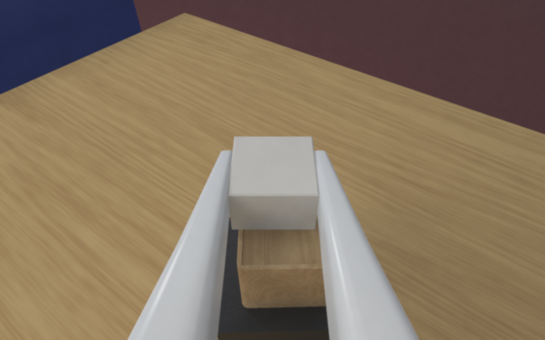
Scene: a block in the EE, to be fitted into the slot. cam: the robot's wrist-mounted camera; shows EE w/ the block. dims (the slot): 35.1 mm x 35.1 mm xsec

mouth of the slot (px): [287, 225]
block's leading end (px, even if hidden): [273, 198]
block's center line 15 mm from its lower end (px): [273, 173]
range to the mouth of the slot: 14.7 cm
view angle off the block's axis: 40.2 degrees
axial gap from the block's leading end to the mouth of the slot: 1.0 mm
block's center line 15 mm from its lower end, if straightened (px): [273, 173]
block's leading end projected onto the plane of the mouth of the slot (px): [273, 200]
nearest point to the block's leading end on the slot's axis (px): [287, 223]

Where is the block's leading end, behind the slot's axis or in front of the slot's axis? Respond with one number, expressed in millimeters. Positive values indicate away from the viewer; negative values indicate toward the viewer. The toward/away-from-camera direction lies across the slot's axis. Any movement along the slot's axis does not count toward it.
12.9

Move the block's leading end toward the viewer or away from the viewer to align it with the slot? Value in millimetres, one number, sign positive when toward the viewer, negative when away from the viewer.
12.9

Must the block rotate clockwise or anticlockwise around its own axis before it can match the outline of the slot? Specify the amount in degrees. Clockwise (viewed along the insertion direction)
1.4 degrees anticlockwise

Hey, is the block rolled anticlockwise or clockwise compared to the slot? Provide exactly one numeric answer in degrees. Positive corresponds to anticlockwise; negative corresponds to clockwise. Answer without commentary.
-1.4

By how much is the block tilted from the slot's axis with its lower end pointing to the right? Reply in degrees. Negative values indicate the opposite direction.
0.0

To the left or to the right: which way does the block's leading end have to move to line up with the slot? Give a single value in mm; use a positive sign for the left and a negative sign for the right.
-5.8

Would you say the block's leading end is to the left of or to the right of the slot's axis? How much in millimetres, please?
5.8 mm left
